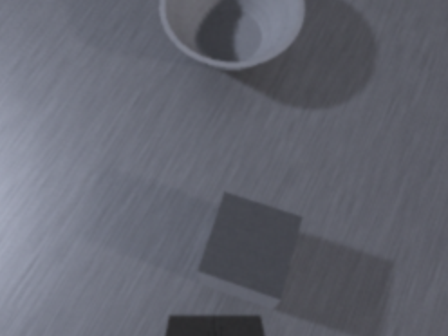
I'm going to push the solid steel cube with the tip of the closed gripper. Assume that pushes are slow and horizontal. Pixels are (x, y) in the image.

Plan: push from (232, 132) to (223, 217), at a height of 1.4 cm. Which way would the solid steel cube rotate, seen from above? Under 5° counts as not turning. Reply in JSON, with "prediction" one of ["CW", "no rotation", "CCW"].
{"prediction": "CCW"}

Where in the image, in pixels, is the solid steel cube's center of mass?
(249, 251)
